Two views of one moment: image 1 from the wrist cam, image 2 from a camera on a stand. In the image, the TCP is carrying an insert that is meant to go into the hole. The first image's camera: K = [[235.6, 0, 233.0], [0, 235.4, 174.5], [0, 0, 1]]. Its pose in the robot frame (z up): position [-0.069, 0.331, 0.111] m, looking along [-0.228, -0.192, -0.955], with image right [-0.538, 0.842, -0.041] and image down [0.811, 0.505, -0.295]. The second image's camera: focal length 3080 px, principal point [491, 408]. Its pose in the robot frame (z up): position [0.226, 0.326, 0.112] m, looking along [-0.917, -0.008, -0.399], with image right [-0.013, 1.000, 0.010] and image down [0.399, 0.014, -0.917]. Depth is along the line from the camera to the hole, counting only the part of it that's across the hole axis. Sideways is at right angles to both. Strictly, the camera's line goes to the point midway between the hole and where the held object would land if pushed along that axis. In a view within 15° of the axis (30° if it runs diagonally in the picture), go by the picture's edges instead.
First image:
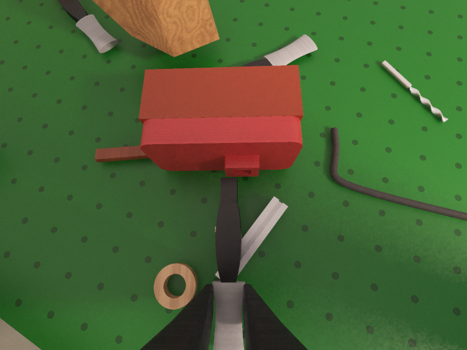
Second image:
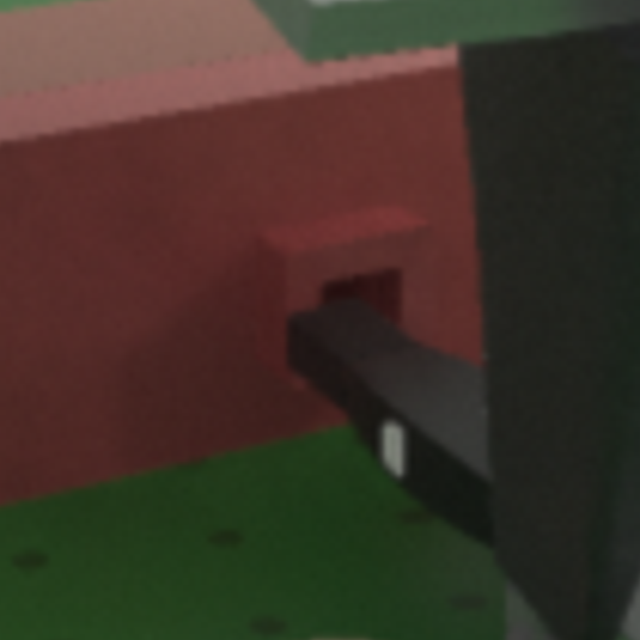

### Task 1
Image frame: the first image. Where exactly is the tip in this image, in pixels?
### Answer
[229, 178]
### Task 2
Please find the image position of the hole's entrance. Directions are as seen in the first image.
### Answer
[241, 172]
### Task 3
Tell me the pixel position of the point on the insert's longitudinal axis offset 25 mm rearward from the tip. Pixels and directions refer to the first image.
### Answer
[229, 223]
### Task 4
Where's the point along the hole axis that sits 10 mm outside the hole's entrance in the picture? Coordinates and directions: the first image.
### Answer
[242, 189]
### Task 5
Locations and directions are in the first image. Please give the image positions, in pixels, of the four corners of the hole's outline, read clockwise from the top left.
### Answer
[232, 170], [251, 170], [250, 174], [233, 174]
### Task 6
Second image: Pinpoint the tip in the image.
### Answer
[321, 330]
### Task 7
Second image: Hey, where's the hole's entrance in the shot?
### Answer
[361, 305]
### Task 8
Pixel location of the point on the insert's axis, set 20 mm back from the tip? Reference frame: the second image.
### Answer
[410, 400]
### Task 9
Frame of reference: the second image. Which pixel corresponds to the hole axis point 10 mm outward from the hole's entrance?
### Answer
[405, 334]
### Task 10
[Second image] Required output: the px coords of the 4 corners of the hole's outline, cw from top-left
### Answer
[321, 282], [401, 265], [401, 328], [321, 345]
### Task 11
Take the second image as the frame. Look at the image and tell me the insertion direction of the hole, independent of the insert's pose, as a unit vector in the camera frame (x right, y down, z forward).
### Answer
[-0.53, -0.34, 0.78]
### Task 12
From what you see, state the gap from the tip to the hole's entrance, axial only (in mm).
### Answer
4
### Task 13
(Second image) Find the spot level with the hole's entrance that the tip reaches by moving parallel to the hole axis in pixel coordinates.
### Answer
[305, 319]
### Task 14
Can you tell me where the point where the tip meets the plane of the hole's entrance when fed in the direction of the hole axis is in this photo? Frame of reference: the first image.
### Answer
[229, 172]
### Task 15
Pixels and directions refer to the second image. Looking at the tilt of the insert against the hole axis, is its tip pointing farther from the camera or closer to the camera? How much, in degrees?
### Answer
2 degrees closer
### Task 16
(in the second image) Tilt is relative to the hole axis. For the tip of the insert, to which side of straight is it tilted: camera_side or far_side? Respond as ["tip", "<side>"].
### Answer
["tip", "camera_side"]
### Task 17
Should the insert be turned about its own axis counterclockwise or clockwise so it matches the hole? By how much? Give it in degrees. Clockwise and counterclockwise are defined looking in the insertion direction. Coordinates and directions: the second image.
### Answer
2 degrees clockwise
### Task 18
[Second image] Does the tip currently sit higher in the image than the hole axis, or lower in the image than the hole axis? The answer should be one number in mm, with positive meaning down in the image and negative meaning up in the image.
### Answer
5
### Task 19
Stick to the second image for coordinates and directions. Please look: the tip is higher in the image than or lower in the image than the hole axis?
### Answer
Lower
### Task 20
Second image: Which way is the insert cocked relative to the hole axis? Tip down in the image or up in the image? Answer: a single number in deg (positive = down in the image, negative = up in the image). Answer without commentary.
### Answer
-3
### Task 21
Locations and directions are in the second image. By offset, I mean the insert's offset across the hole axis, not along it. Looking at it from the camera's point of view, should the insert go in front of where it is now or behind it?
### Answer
behind
